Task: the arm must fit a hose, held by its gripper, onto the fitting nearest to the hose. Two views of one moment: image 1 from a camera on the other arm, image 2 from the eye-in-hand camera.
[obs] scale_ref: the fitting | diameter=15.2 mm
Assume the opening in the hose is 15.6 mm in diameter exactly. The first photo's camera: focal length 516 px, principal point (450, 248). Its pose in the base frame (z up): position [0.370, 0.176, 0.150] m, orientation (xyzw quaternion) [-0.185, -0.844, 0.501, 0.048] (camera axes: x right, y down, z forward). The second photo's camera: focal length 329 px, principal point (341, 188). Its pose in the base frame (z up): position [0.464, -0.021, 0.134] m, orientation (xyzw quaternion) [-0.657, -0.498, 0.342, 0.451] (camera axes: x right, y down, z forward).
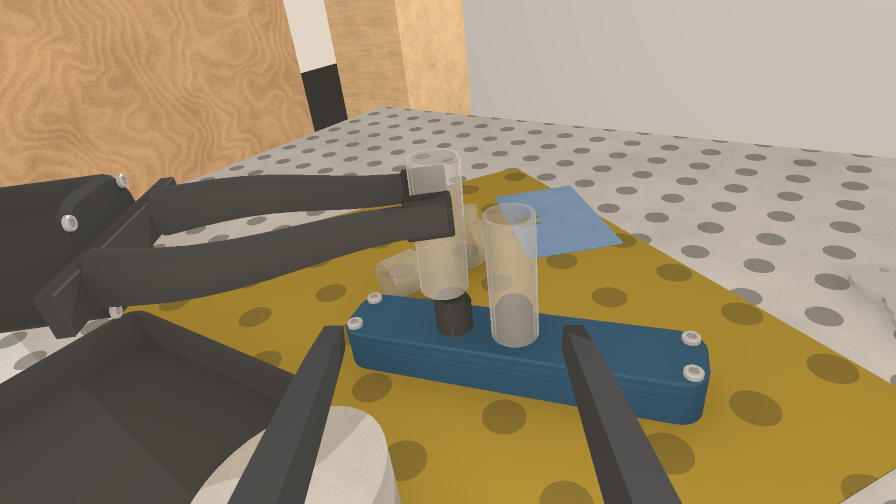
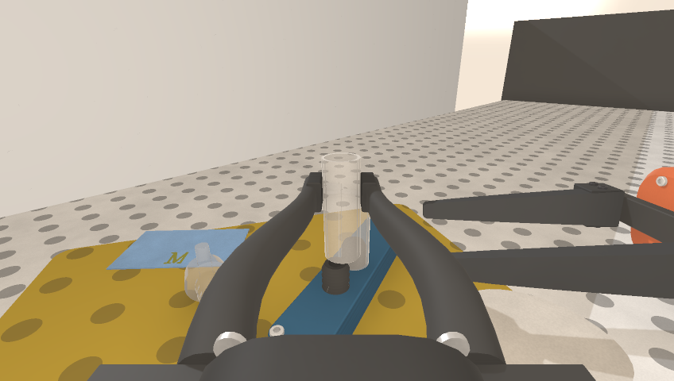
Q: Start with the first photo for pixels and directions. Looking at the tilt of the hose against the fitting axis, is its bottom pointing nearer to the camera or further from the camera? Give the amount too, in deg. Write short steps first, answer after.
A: If it were straight, the hose would be seen about 56° from end-on
It's seen about 57° from end-on
Its top leans 57 - 56 = 1° further from the camera, so its bottom points nearer to the camera
So: 1° nearer
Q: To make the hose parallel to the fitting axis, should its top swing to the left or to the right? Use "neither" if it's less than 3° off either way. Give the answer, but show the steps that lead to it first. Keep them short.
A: Bottom at (444, 286)
50 mm back along its center line: (433, 161)
If it were straight, that would be at (428, 162)
The difference has a component of 4.9 px to the right
At about 3.0 px/mm, that's 4.9 / 3.0 = 1.6 mm
Its top leans asin(1.6 / 50) = 2° that way, so its bottom points to the left
So: neither
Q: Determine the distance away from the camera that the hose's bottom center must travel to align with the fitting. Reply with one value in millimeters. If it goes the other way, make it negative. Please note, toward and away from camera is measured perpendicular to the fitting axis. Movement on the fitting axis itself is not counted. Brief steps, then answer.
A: The first photo: bottom at (444, 286), fitting at (451, 295)
The second photo: bottom at (342, 254), fitting at (335, 262)
Let g be the gap along the axis, d the offset away from the first photo's camera, and s the offset to the right in the first photo
s ≈ -2.2 mm
In the first photo it looks 3.3 mm out along the axis: 0.82 g + 0.57 d = 3.3
In the second photo it looks 3.7 mm across the axis (right is positive): -1.0 d + 0.04 s = 3.7
Solving: g = 6.7 mm, d = -3.8 mm
So: 3.8
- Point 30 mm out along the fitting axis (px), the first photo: (443, 227)
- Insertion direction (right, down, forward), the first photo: [0.10, 0.86, 0.49]
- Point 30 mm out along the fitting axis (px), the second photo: (335, 211)
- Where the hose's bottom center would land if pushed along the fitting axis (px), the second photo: (342, 265)
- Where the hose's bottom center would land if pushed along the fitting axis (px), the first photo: (446, 301)
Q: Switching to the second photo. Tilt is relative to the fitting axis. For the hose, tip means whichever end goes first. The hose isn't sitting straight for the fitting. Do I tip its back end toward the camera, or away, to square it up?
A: Toward
